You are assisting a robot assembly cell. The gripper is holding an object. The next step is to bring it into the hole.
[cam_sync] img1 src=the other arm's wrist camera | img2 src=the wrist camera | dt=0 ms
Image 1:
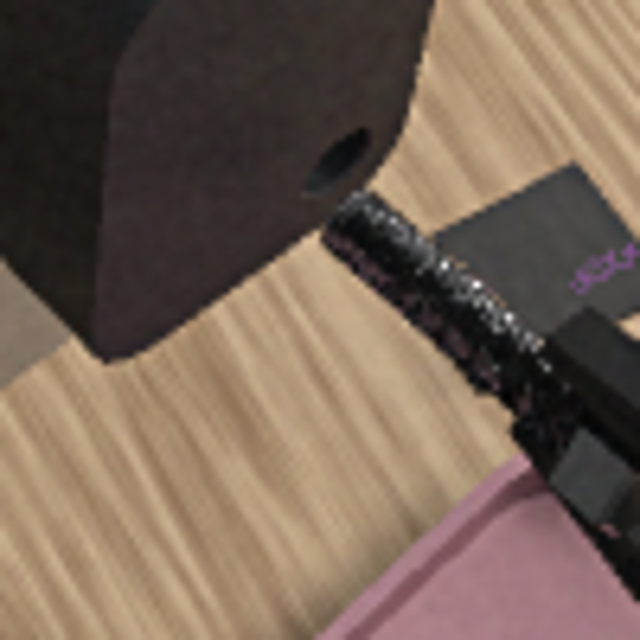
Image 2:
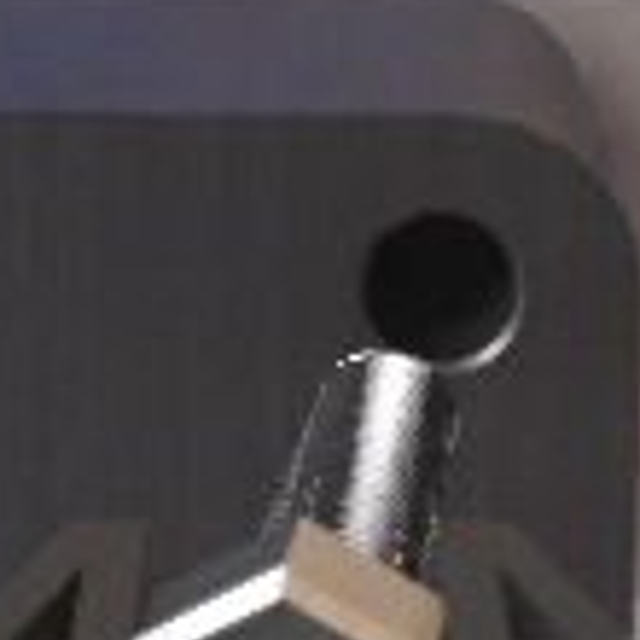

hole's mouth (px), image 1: (337, 164)
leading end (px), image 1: (347, 217)
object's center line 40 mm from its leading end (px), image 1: (626, 463)
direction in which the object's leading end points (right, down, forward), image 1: [-0.61, -0.67, 0.42]
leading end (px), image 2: (386, 417)
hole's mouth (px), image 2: (439, 292)
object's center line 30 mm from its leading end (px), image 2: (319, 618)
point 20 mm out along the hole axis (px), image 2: (447, 399)
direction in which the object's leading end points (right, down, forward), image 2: [0.13, -0.30, 0.95]
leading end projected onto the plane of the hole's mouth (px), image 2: (385, 380)
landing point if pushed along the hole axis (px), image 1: (303, 174)
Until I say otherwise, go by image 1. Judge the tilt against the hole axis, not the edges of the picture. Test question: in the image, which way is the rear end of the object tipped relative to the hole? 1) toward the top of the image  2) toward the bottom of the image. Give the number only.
1
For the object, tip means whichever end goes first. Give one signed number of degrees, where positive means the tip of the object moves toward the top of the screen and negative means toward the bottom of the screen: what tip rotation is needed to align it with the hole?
3
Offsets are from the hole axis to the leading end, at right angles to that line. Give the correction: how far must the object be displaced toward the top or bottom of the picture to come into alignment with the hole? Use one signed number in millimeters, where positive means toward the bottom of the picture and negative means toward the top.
-3.2 mm
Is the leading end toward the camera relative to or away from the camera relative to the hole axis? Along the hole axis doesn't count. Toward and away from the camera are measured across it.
toward
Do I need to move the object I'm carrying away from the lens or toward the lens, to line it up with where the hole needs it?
I need to move it away from the lens.
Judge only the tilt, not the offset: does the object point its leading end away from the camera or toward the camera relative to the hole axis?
away
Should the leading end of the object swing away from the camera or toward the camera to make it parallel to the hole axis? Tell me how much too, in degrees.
toward, 5 degrees
